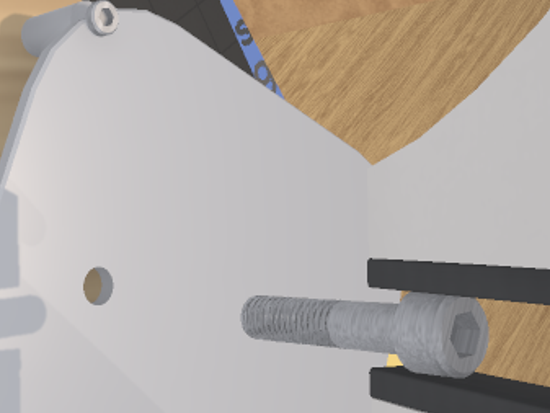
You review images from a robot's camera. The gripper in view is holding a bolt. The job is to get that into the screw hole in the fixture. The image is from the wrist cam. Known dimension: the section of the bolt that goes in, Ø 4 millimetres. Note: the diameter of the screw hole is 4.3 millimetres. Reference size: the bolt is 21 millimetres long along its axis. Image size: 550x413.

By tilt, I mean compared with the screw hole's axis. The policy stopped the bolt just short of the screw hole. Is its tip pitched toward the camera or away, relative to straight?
Its tip is pitched away from the camera.
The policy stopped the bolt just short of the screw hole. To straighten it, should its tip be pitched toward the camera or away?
Its tip should be pitched toward the camera.
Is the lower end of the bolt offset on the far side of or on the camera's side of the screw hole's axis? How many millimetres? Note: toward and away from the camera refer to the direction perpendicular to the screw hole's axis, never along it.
1.5 mm to the camera's side
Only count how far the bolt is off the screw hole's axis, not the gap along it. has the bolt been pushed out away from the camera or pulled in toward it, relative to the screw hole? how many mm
pulled in toward the camera, 1.5 mm
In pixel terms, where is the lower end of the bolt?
(255, 317)
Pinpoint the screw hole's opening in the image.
(98, 286)
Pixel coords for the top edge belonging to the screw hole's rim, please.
(100, 266)
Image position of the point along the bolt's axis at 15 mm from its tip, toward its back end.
(396, 328)
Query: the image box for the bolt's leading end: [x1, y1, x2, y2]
[239, 294, 272, 339]
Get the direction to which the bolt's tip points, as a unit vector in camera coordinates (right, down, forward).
[-0.50, 0.04, 0.86]
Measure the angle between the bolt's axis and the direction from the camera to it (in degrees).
44
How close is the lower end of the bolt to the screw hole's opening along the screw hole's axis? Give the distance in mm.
24.2 mm
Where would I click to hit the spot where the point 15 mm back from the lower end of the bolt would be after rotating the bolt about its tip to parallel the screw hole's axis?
(407, 331)
